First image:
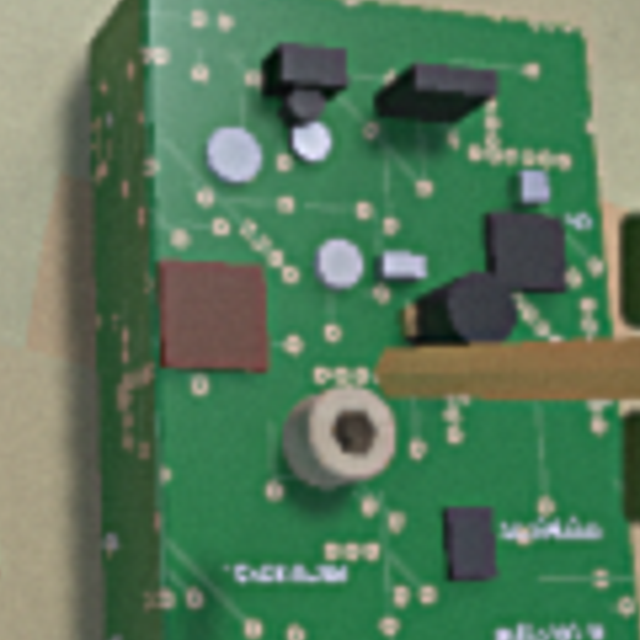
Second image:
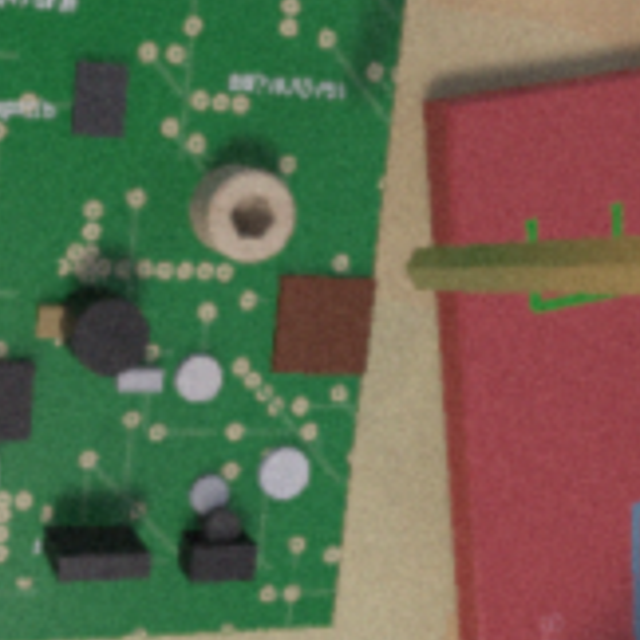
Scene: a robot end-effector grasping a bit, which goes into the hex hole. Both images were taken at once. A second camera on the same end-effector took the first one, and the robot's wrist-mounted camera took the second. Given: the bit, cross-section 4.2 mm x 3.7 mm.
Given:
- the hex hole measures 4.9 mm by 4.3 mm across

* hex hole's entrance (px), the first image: (354, 431)
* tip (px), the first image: (395, 373)
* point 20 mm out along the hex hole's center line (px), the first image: (477, 394)
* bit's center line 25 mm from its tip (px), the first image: (612, 369)
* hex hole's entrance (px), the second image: (253, 216)
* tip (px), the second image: (425, 268)
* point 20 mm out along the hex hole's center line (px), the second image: (340, 248)
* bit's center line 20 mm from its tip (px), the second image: (572, 266)
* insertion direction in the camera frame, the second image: [-0.27, -0.20, 0.94]
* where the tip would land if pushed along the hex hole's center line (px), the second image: (323, 233)
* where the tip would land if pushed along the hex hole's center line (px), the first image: (279, 416)
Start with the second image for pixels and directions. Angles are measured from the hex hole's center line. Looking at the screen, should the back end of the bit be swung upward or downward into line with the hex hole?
downward
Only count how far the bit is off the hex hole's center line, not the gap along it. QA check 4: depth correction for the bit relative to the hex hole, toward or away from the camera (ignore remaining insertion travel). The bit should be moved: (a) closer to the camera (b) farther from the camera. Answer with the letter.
a
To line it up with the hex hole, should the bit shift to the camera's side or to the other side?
the camera's side
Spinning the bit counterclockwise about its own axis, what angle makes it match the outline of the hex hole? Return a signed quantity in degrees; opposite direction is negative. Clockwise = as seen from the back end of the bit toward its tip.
-2.9
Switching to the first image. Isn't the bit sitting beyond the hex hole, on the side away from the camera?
No
